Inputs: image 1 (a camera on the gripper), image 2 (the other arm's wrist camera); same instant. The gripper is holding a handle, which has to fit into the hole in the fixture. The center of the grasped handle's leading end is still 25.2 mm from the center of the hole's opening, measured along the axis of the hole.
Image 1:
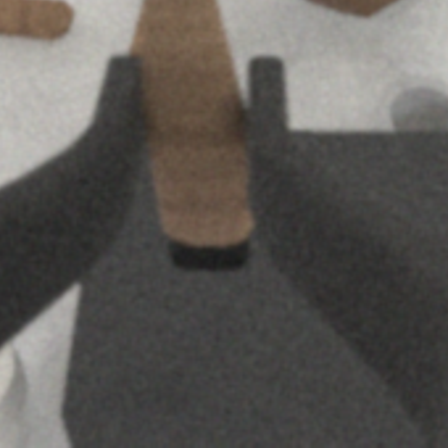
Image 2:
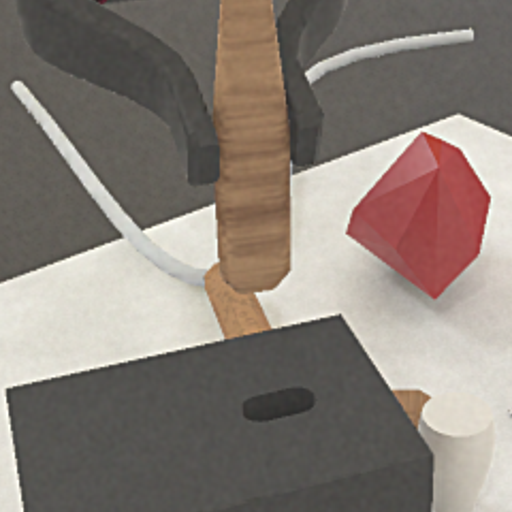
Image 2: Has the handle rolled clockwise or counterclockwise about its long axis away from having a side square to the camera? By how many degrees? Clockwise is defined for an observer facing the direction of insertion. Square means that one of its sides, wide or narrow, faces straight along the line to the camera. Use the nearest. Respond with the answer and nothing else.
11.8° counterclockwise
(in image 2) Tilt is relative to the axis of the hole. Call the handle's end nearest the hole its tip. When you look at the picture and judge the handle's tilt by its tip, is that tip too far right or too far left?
The tip is too far left.
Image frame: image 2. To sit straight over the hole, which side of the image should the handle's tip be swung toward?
Right
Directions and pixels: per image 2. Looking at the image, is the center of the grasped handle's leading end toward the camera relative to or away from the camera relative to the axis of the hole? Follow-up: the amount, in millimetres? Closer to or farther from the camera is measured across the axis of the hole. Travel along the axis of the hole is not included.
9.3 mm away
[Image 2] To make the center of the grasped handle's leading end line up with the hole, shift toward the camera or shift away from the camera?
Toward
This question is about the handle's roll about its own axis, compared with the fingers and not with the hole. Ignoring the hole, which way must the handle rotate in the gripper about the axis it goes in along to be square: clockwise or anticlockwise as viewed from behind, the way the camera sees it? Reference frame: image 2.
anticlockwise
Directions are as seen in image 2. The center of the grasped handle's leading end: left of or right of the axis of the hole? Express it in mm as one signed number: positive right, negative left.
-3.0
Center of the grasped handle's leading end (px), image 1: (208, 231)
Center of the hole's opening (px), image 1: (210, 247)
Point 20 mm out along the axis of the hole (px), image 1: (207, 194)
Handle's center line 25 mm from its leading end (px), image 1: (198, 149)
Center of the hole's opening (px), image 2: (278, 404)
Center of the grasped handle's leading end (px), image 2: (255, 286)
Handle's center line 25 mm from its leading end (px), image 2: (252, 181)
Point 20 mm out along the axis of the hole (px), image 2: (273, 329)
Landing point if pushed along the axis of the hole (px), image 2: (263, 379)
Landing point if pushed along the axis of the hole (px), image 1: (211, 298)
